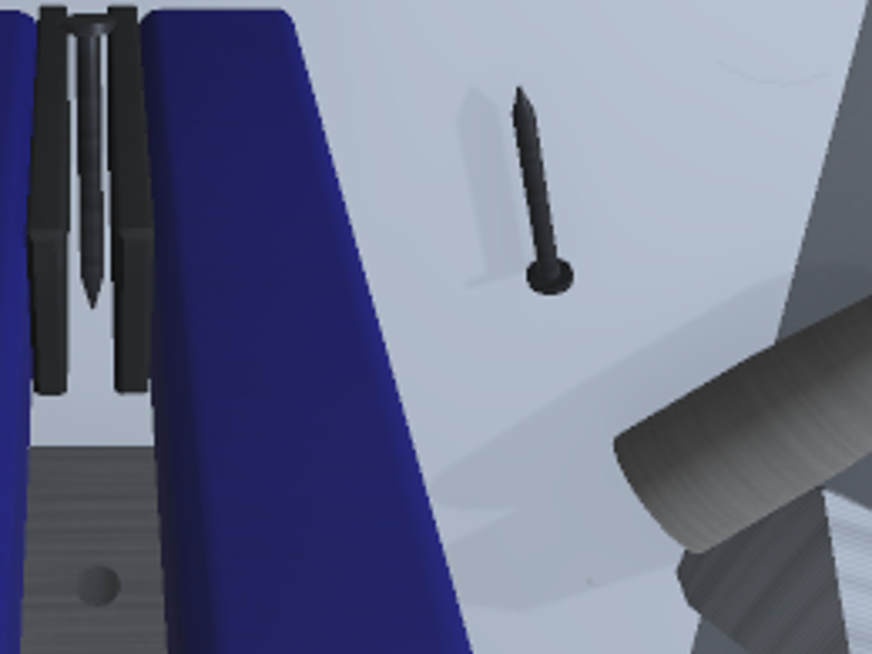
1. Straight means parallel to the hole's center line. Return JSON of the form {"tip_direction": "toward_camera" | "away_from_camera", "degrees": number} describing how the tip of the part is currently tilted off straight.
{"tip_direction": "toward_camera", "degrees": 19}

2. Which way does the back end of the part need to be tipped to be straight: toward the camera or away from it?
The back end needs to be tipped toward the camera.

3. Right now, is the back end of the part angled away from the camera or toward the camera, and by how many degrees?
Away from the camera, 19 degrees
